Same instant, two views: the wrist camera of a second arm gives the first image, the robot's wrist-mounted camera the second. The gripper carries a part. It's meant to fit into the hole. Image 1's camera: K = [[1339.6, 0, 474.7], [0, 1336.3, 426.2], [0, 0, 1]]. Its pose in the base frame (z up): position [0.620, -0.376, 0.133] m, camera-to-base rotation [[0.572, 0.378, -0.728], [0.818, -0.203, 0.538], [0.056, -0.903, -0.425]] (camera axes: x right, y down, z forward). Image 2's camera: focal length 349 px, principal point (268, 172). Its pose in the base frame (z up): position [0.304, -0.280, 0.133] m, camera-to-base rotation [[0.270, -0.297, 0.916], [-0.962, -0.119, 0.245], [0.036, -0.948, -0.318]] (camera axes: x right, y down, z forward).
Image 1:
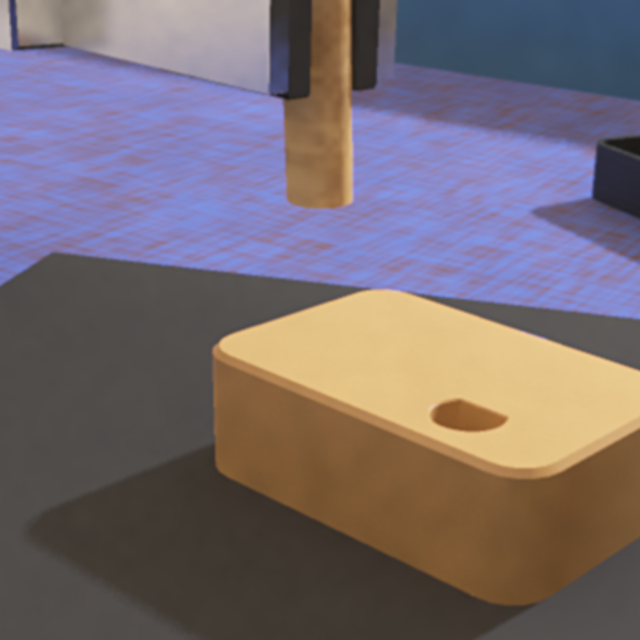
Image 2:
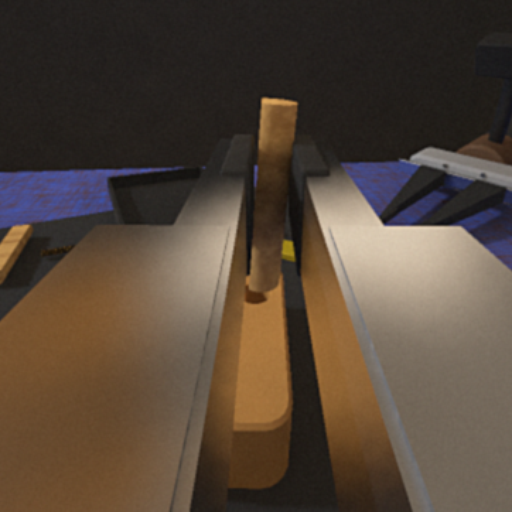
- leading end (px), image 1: (319, 198)
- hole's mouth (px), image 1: (467, 414)
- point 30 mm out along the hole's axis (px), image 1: (476, 262)
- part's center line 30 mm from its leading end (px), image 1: (316, 39)
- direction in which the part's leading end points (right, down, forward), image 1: [-0.03, 0.89, 0.46]
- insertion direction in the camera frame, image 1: [-0.06, 0.90, 0.43]
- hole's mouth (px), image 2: (254, 292)
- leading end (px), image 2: (260, 279)
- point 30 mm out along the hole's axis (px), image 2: (256, 235)
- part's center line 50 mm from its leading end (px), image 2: (272, 132)
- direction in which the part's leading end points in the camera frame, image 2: [-0.08, 0.95, 0.31]
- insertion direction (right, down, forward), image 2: [-0.04, 0.95, 0.32]
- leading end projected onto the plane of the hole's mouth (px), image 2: (257, 359)
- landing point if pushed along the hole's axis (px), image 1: (318, 362)
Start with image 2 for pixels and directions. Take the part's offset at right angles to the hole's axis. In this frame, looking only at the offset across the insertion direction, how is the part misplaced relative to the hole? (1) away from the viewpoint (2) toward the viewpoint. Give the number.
2
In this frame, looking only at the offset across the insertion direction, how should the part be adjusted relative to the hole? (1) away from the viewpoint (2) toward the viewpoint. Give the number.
1
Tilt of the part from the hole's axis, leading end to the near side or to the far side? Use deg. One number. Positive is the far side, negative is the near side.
-0.1
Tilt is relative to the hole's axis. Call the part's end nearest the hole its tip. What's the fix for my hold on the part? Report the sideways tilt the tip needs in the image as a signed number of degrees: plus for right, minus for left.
2.3°
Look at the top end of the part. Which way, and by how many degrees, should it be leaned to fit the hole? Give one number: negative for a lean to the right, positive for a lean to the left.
+2.3°
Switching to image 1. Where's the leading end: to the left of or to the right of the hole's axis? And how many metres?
left, 0.0294 m
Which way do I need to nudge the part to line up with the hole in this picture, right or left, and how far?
Right, 29.4 mm
